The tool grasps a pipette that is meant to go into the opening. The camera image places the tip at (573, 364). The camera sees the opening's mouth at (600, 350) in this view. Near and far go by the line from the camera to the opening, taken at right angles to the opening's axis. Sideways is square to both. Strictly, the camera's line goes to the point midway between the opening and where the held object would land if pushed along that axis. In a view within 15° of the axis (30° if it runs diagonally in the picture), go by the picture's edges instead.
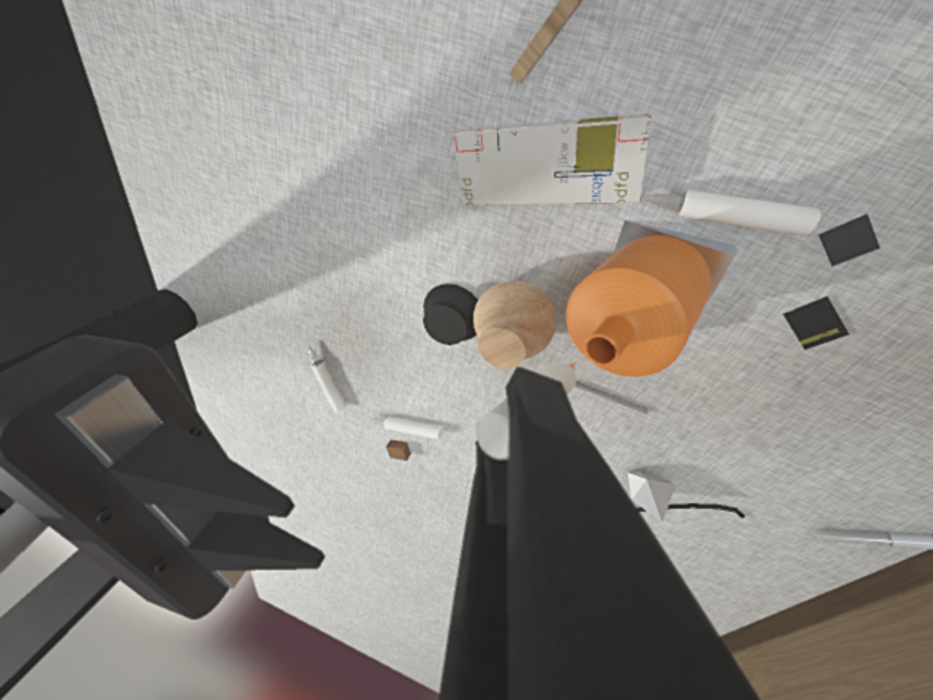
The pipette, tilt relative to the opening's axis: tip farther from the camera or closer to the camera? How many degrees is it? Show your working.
If it were straight, the pipette would be seen about 39° from end-on
It's seen about 21° from end-on
Its back end leans 39 - 21 = 18° closer to the camera, so its tip points farther from the camera
So: Farther, 18°

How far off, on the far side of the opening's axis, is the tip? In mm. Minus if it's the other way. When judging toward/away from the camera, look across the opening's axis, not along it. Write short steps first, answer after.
Tip at (573, 364), opening at (600, 350)
Gap along the axis ≈ 10.3 mm
Pushed straight in, it lands at (581, 355)
Its miss has a component of 15.6 px farther from the camera
Scale that way ≈ 1.6 px/mm
Offset = 15.6 / 1.6 = 9.8 mm
So: 9.8
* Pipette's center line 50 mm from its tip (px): (540, 395)
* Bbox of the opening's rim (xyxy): [586, 337, 616, 363]
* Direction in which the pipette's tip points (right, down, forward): [0.48, -0.19, 0.86]
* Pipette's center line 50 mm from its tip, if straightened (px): (523, 422)
